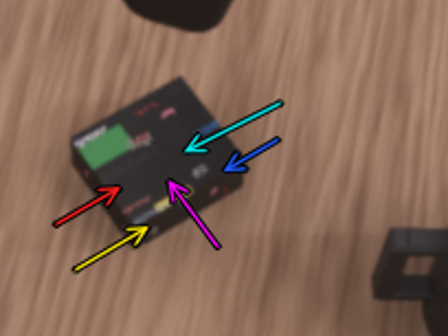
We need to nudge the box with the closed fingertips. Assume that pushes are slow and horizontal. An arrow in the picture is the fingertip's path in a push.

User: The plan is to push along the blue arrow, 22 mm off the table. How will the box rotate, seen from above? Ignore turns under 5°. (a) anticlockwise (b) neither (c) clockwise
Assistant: c
